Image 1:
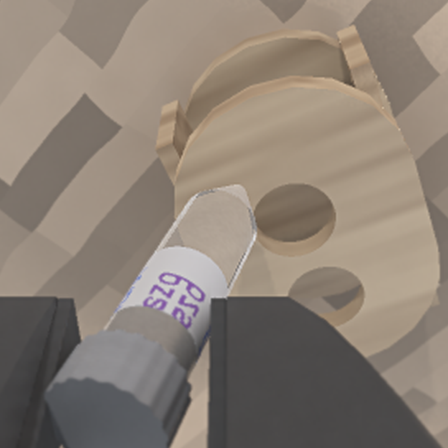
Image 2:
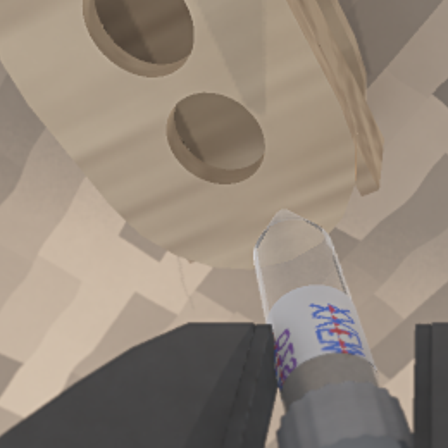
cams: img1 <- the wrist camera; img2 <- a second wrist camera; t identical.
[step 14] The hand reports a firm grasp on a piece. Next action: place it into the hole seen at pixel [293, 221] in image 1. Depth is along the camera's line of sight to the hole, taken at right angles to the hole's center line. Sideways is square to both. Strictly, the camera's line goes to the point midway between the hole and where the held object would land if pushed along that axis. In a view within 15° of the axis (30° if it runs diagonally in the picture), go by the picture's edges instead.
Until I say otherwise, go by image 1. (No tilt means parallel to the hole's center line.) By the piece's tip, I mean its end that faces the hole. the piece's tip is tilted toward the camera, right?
no
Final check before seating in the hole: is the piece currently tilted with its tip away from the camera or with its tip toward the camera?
It is tilted with its tip 2° away from the camera.
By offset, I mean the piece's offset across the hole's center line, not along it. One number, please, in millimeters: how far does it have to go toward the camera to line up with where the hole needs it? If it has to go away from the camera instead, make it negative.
-10 mm
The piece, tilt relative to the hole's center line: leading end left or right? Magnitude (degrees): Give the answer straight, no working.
16 degrees right
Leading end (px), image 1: (237, 192)
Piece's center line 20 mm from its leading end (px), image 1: (196, 265)
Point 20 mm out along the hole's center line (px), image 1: (303, 295)
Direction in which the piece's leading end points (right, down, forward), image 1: [0.27, -0.63, 0.73]
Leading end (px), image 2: (284, 217)
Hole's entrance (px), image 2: (216, 140)
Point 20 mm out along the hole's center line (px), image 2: (181, 216)
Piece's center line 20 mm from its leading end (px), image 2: (306, 301)
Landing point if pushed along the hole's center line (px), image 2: (290, 195)
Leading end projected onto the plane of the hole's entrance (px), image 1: (237, 172)
